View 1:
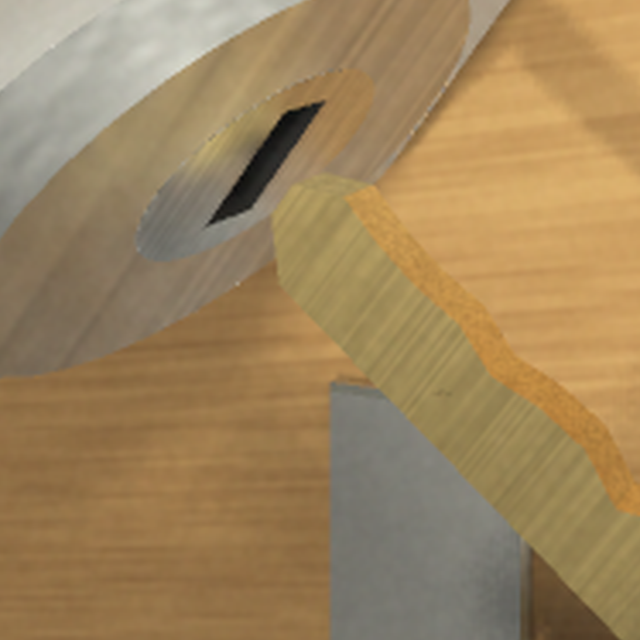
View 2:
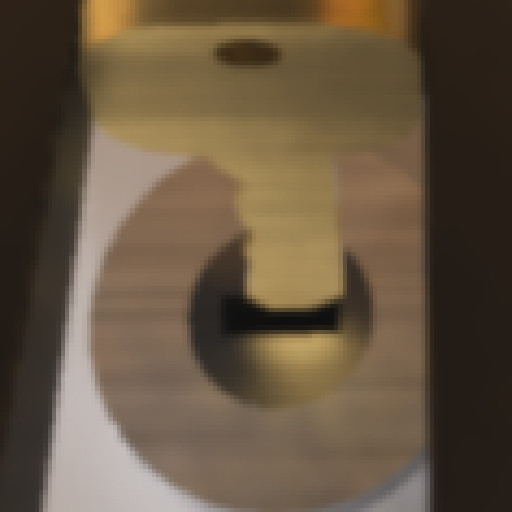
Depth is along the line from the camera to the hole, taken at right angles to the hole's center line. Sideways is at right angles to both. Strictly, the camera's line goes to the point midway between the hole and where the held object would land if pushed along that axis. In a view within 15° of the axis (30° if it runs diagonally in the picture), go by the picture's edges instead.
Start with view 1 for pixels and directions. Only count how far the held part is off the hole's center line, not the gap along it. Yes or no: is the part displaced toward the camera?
No
